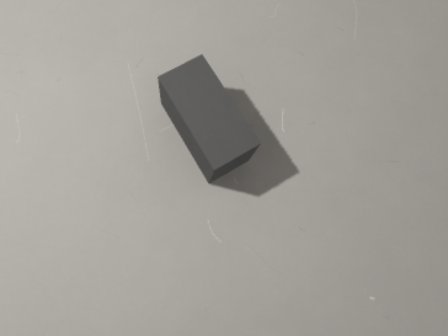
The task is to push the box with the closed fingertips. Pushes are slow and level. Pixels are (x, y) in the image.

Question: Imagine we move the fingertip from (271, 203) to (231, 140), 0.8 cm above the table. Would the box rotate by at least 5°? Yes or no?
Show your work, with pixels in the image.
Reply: In the image, it goes mostly up.
The center of mass is at (205, 121). Projected to the push's height, it's at (204, 128).
The push's line passes right of the center of mass.
Pushing up, right of the center of mass, turns it counterclockwise.
Answer: Yes
